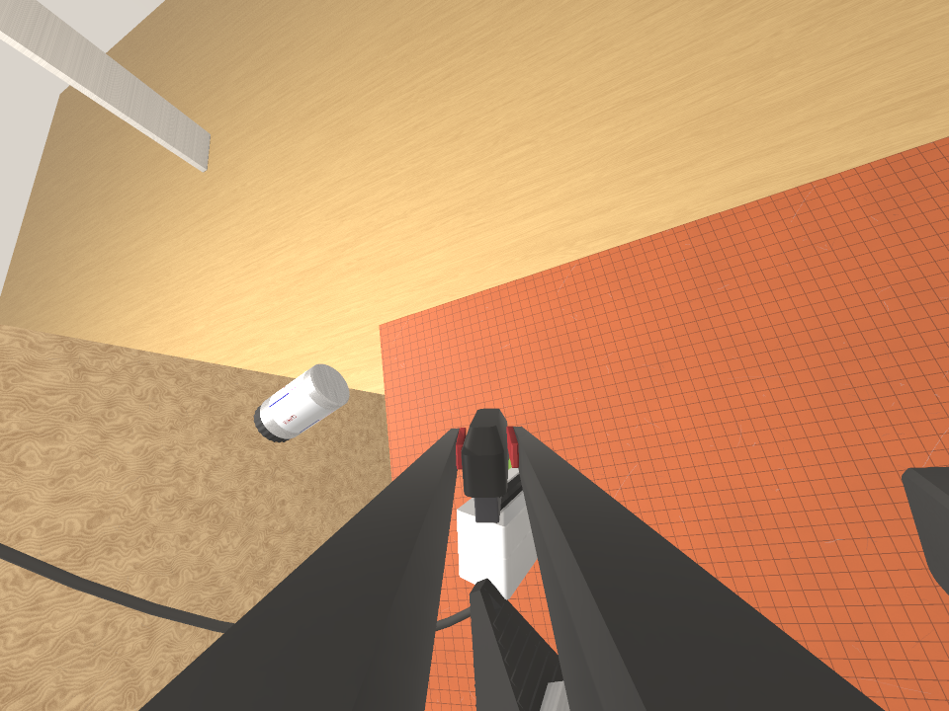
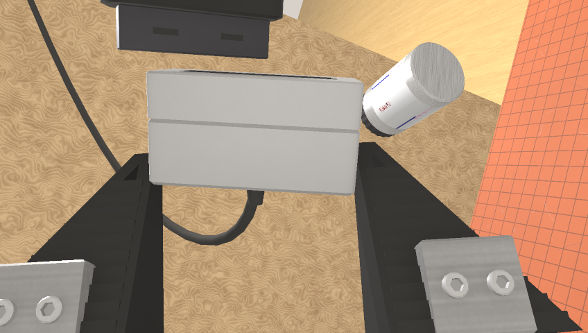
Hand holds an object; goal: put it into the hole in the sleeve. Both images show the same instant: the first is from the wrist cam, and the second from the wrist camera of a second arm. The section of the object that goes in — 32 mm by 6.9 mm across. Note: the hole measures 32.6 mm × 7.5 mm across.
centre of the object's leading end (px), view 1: [491, 496]
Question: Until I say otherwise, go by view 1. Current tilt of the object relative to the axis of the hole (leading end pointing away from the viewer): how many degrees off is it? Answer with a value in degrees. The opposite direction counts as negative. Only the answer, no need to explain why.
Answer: -1
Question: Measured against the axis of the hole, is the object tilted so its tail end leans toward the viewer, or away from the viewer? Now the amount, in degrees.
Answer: away, 1°
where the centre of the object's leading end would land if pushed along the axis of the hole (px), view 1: [491, 506]
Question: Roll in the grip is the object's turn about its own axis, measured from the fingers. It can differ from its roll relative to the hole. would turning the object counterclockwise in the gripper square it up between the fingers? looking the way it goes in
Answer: yes
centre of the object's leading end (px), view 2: [196, 54]
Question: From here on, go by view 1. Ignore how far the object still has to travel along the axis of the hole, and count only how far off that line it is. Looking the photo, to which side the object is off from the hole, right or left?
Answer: Left
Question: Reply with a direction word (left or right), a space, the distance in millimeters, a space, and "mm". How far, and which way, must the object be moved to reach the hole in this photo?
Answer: right 7 mm
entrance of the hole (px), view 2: [259, 74]
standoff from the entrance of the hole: 4 mm
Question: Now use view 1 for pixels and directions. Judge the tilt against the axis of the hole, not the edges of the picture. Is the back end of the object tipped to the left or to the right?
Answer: left
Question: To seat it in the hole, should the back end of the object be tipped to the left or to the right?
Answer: right
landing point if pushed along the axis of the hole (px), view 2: [196, 71]
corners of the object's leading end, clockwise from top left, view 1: [485, 475], [503, 475], [499, 523], [475, 523]
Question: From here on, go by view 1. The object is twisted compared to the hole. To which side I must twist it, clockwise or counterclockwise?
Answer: Clockwise
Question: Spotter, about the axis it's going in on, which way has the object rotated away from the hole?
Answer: Counterclockwise
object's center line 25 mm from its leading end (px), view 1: [486, 422]
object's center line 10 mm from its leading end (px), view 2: [196, 6]
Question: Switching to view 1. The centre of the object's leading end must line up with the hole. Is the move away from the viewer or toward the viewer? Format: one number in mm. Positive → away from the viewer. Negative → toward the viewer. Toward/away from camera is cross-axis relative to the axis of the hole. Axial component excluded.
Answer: 12
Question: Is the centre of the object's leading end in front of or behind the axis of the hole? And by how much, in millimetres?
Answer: in front, 12 mm
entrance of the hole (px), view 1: [512, 489]
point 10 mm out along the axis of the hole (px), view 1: [511, 462]
